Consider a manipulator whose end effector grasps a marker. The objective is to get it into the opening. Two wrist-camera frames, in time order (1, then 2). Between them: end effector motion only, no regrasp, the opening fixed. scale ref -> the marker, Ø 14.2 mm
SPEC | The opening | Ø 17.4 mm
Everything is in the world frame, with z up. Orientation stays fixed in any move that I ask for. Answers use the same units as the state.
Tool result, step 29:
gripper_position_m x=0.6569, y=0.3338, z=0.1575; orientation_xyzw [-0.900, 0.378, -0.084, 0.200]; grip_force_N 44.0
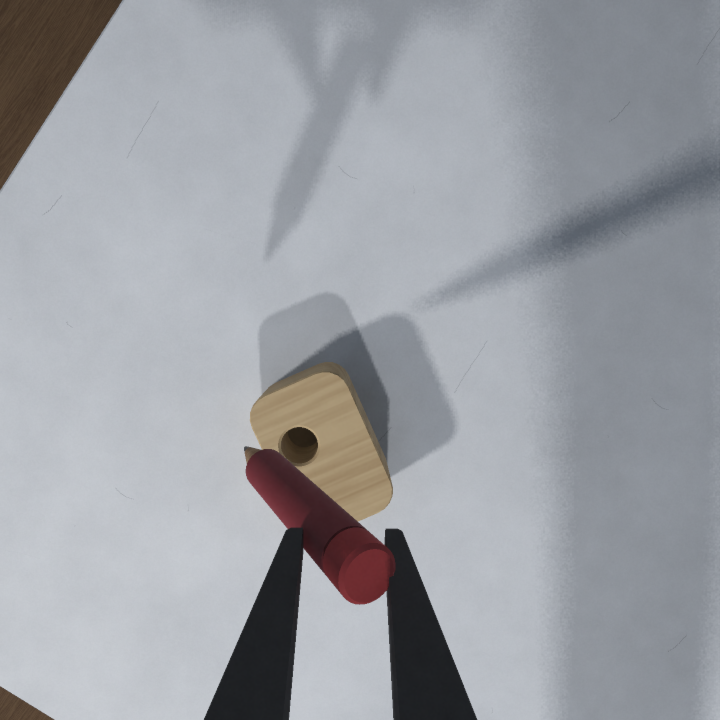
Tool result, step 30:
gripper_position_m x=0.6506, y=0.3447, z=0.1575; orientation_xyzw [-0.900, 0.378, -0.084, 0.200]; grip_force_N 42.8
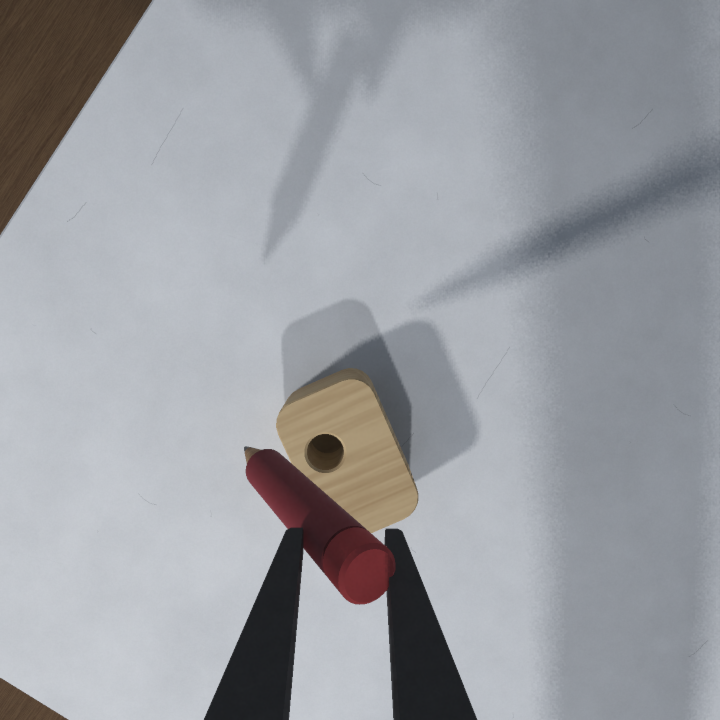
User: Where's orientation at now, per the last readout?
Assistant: [-0.900, 0.378, -0.084, 0.200]
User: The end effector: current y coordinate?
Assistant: 0.3447 m
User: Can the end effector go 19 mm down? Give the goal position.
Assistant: x=0.6506, y=0.3447, z=0.1385
